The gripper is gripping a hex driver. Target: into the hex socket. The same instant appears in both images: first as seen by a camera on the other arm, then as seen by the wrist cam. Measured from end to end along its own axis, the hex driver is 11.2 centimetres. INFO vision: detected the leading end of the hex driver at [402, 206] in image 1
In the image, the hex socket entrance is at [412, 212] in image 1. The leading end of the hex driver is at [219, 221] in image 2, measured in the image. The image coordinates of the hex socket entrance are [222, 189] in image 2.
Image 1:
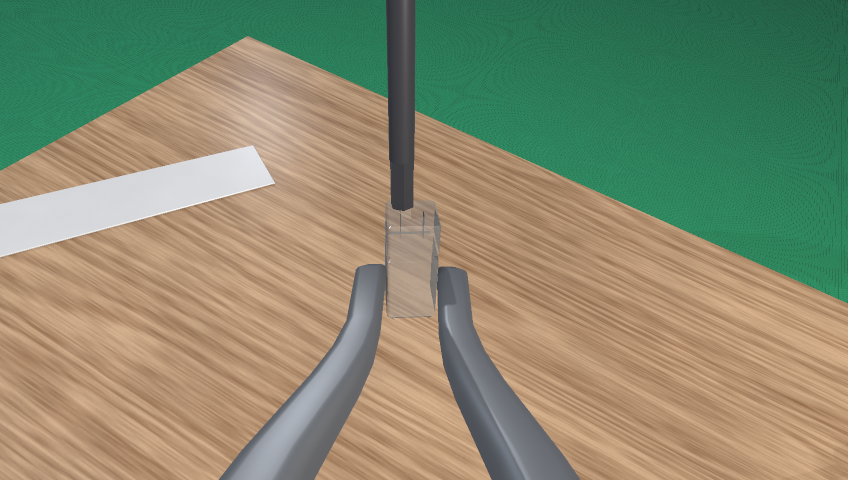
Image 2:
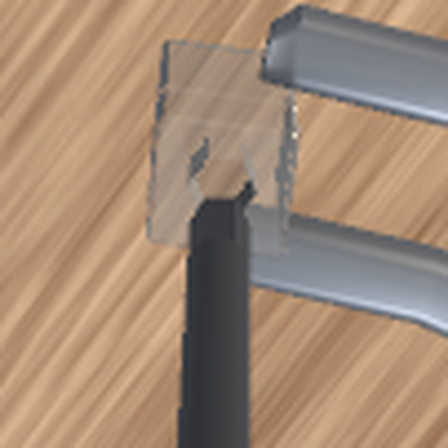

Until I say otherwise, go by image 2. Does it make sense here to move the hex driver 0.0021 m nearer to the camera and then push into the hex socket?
No. Twist the hex driver 5° clockwise, as seen from its back end. Then make that move, and slide it straight in.
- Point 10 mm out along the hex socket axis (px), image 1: [413, 167]
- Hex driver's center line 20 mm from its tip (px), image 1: [401, 107]
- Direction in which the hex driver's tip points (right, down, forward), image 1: [-0.02, 0.84, 0.54]
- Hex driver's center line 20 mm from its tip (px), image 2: [217, 318]
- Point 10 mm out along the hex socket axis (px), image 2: [223, 231]
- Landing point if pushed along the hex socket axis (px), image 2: [219, 215]
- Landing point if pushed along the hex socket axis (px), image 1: [401, 213]
